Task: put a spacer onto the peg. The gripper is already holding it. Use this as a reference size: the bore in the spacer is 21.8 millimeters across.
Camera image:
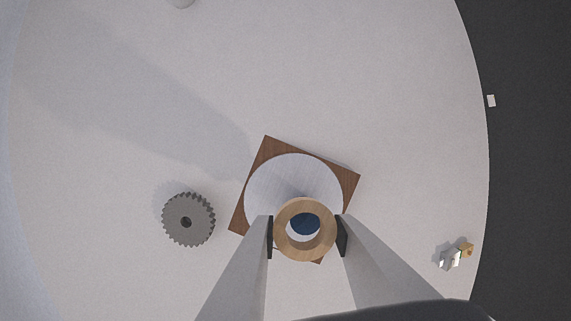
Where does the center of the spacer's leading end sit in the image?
[302, 225]
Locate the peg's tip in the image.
[306, 220]
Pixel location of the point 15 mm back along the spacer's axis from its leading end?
[305, 231]
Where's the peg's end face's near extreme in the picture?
[301, 205]
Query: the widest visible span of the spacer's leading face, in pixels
57 px
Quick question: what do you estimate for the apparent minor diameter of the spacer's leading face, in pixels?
55 px
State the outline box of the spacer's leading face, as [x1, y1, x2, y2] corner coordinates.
[273, 196, 330, 251]
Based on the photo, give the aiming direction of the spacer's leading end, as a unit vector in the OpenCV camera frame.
[-0.01, 0.04, 1.00]
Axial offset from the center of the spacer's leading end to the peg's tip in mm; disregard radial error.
9.2 mm
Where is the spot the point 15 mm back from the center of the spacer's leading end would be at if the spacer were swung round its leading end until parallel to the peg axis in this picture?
[304, 233]
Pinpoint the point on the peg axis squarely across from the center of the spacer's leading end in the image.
[307, 224]
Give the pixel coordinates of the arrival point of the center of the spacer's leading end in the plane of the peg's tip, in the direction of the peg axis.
[301, 220]
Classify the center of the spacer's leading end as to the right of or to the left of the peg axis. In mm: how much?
Left, 2.8 mm
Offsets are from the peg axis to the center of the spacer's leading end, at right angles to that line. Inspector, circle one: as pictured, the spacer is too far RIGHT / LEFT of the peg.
Left
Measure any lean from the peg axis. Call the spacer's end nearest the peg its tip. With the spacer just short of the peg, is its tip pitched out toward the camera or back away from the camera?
Back away from the camera
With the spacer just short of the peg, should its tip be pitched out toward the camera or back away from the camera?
Out toward the camera
